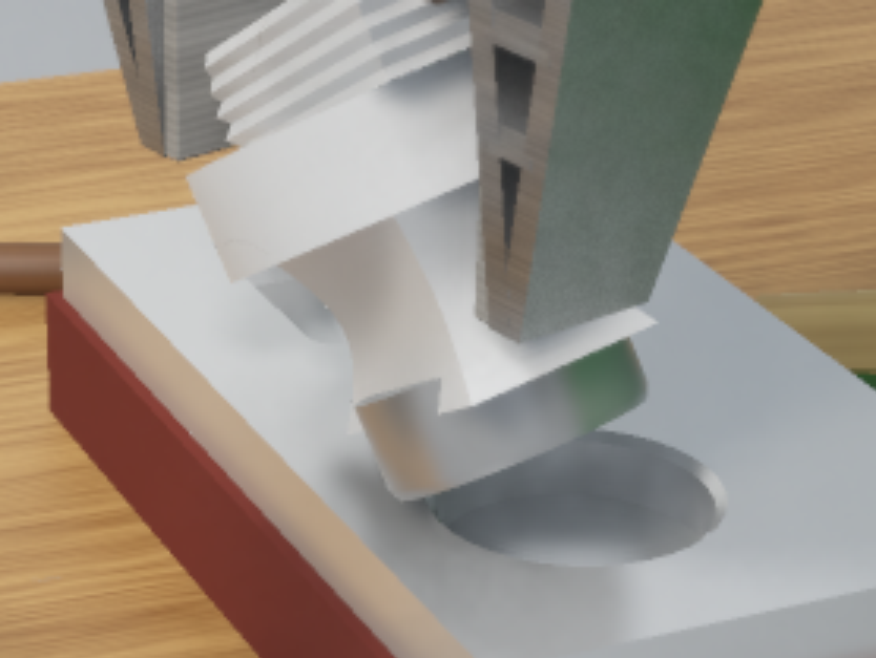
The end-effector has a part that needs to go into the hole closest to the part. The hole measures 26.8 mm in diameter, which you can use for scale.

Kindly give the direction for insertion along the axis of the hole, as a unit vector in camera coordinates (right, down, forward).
[0.01, 0.85, 0.52]

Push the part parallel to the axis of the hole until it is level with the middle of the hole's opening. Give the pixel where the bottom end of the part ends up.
(519, 512)

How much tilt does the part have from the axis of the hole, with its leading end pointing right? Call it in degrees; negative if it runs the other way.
25.0

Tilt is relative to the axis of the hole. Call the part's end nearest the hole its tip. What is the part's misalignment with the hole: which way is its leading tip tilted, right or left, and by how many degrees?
Right, 25.0 degrees

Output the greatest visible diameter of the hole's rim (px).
281 px

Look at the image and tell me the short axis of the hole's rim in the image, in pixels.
127 px

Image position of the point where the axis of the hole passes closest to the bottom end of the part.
(579, 430)

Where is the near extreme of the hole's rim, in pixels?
(573, 560)

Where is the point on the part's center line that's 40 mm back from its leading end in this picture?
(358, 48)

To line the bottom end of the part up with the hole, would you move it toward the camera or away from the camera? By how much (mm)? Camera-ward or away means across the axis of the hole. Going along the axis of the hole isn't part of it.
Away, 4.3 mm

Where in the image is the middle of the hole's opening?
(575, 494)

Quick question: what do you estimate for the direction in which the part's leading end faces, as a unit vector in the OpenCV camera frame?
[0.39, 0.91, 0.12]

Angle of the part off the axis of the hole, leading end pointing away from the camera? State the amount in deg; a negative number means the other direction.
-21.1

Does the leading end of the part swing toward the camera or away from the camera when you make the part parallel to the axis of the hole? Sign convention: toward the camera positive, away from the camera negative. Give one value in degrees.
-21.1

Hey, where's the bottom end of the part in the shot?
(522, 449)

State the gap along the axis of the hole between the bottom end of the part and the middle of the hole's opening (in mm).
6.7 mm

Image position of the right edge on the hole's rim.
(717, 500)
